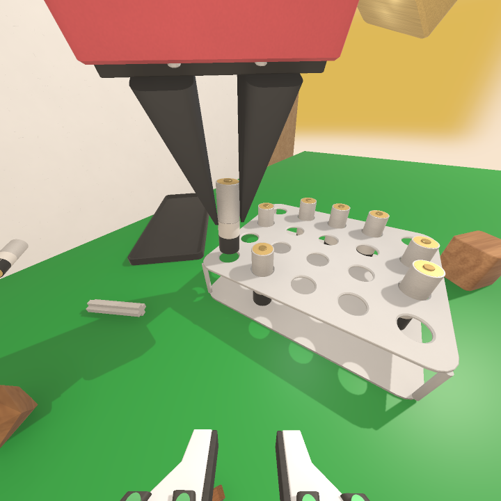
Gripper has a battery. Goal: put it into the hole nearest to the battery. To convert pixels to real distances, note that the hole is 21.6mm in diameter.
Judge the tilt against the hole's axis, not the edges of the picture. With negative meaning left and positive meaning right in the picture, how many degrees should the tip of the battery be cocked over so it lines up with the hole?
4°

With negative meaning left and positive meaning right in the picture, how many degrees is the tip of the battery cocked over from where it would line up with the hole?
-4°

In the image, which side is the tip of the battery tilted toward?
Left
